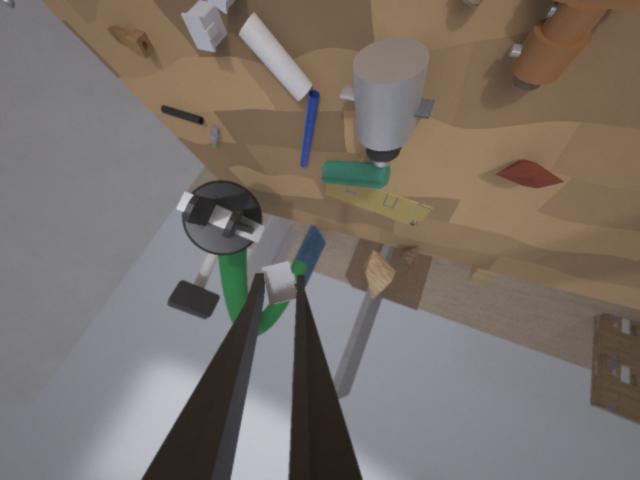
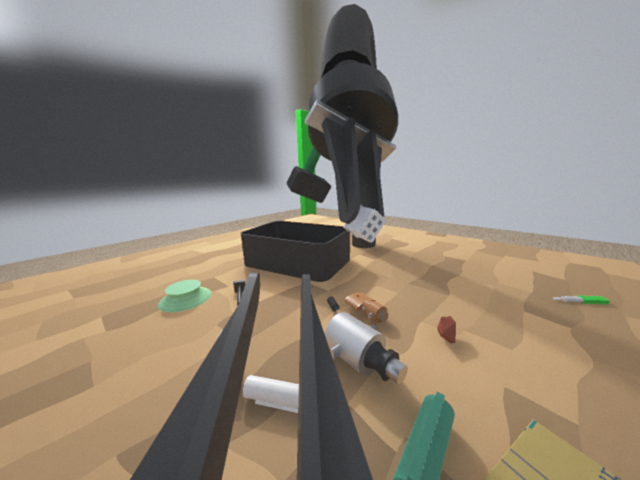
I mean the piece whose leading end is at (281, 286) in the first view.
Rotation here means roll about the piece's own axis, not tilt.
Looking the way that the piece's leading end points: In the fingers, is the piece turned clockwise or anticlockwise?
anticlockwise

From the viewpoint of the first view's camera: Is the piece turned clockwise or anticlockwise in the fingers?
anticlockwise
